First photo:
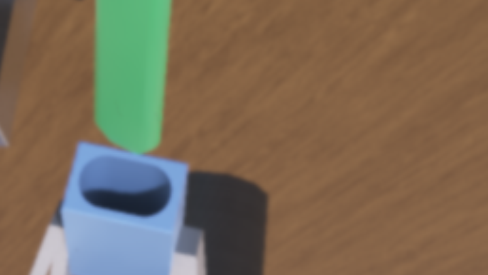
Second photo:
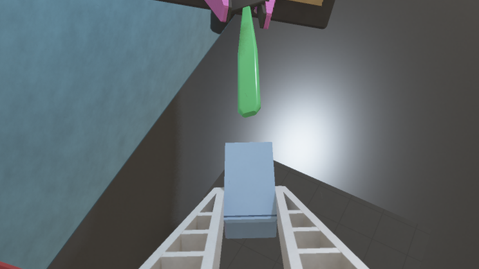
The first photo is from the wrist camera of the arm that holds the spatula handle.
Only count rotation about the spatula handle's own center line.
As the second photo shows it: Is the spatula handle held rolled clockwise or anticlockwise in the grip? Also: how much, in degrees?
30° anticlockwise
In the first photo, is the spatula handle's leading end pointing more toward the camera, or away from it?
Away
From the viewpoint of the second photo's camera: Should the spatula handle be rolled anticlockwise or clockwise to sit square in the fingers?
Clockwise
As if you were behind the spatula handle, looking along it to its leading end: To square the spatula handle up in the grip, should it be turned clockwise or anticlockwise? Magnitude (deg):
30° anticlockwise
